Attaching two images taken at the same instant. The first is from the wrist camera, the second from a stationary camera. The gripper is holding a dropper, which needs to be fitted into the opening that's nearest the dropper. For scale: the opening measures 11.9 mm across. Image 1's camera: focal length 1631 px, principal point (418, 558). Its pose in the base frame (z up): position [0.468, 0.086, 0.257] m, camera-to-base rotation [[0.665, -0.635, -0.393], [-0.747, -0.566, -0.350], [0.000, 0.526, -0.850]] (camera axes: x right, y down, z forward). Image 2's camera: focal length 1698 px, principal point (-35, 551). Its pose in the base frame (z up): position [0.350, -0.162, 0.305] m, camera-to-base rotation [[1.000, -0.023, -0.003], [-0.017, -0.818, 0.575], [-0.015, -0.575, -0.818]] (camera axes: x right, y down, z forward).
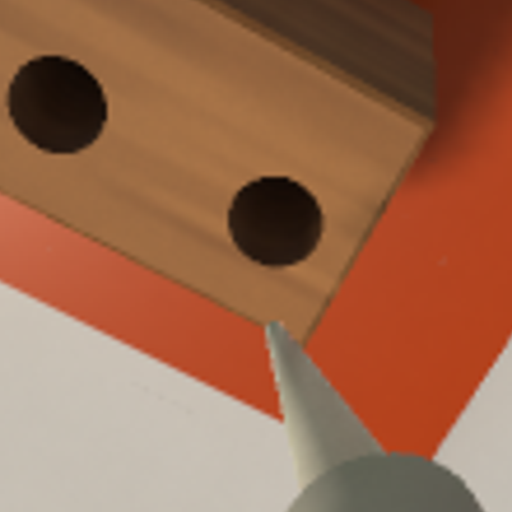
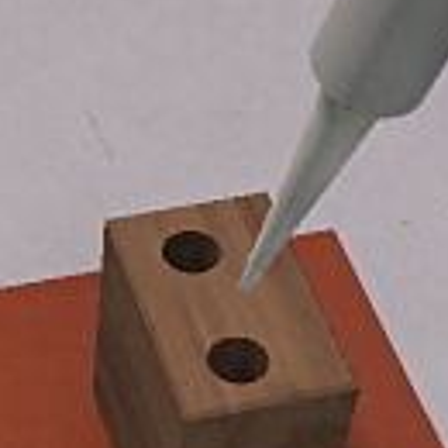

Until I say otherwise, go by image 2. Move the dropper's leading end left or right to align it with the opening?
Right

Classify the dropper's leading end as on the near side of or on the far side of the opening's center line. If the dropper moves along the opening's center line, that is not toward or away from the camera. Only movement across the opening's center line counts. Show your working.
Image 2: tip at (244, 287), opening at (238, 360)
Image 1: tip at (274, 330), opening at (275, 222)
Let g be the gap along the axis, d the offset away from image 2's camera, and s the offset to the right in image 2
s ≈ -1.1 mm
In image 2 it looks 12.9 mm out along the axis: 0.67 g + 0.74 d = 12.9
In image 1 it looks 11.8 mm out along the axis: 0.35 g - 0.62 d - 0.71 s = 11.8
Solving: g = 24.0 mm, d = -4.3 mm
So: Near side

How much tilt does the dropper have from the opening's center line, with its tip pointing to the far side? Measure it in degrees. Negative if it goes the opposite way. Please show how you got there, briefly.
If it were straight, the dropper would be seen about 45° from end-on
It's seen about 41° from end-on
Its back end leans 45 - 41 = 4° to the near side, so its tip points to the far side
So: 4

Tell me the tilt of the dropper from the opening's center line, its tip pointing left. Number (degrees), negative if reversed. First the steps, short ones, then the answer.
Tip at (244, 287)
50 mm back along its center line: (354, 93)
If it were straight, that would be at (283, 57)
The difference has a component of 76.2 px right
At about 6.66 px/mm, that's 76.2 / 6.66 = 11.4 mm
Its back end leans asin(11.4 / 50) = 13° that way, so its tip points left
So: 13
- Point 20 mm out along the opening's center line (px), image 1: (262, 283)
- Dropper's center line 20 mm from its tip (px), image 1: (306, 396)
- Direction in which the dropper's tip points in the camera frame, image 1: [-0.24, -0.46, 0.86]
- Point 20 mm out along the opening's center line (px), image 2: (251, 286)
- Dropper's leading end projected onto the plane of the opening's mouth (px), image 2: (229, 375)
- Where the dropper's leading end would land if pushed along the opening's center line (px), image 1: (289, 253)

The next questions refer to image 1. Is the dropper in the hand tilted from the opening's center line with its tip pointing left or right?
Left
